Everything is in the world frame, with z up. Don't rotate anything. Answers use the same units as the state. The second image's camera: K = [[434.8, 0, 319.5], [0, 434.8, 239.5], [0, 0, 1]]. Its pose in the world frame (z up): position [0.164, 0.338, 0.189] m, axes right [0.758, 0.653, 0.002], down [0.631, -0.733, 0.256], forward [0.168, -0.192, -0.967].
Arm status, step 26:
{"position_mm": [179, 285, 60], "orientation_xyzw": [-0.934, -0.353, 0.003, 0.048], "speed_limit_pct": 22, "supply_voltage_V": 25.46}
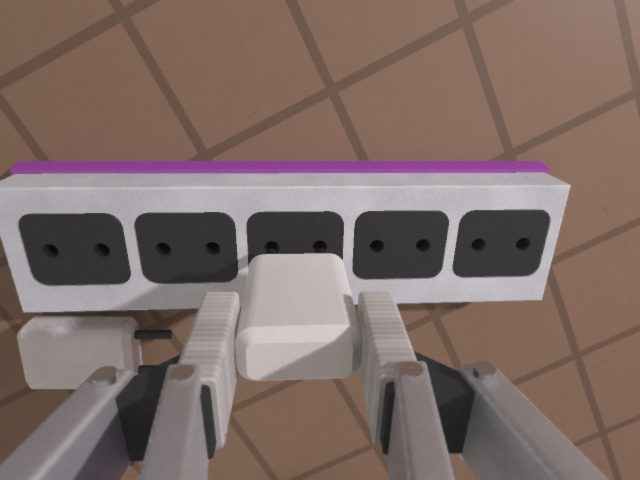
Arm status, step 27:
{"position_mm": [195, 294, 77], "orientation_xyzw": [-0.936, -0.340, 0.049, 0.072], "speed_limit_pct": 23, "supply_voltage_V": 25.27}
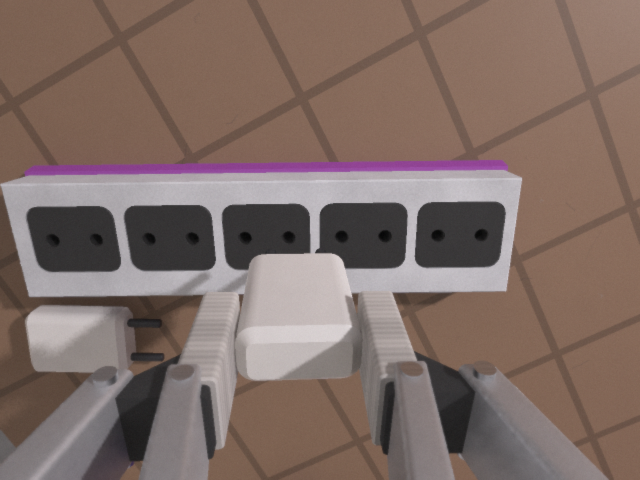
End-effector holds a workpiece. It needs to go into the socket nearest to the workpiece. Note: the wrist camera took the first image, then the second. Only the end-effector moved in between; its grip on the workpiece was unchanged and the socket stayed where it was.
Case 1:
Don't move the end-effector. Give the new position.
[195, 294, 77]
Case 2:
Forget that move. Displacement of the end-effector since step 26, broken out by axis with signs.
[16, 9, 17]
